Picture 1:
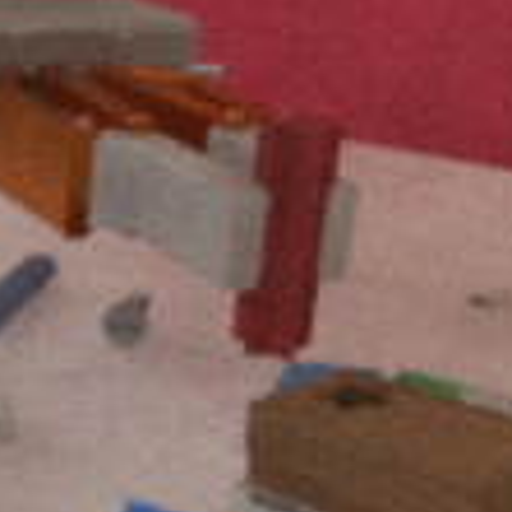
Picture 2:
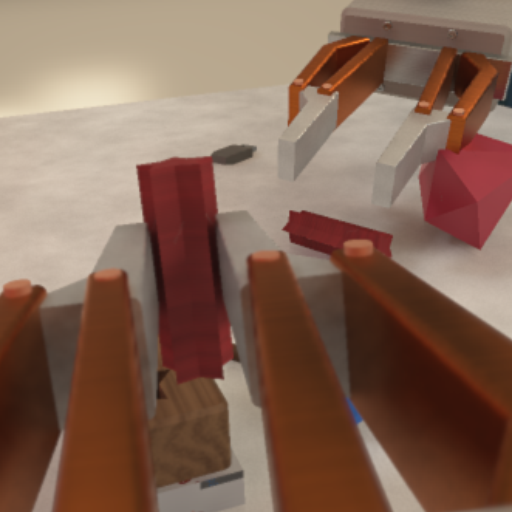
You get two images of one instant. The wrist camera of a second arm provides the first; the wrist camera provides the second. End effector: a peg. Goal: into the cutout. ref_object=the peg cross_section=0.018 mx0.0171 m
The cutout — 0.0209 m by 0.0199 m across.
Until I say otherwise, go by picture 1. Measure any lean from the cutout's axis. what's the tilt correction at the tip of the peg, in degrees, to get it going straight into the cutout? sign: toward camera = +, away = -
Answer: +6°
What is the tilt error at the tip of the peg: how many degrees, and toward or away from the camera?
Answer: 6° away from the camera
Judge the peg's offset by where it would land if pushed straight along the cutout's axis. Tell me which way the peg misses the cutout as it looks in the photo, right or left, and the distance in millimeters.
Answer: Left, 20.2 millimeters
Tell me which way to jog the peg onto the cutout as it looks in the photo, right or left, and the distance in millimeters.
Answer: Right, 20.2 millimeters
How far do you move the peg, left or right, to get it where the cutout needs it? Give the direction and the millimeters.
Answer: 20.2 mm right
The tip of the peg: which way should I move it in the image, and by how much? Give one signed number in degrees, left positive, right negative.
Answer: -7°
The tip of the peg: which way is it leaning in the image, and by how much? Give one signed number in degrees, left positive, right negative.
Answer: 7°
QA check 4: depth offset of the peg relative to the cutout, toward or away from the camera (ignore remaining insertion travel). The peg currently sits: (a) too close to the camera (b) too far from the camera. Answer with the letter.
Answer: a
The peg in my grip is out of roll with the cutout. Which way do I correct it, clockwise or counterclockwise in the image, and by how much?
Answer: Counterclockwise, by 14°.
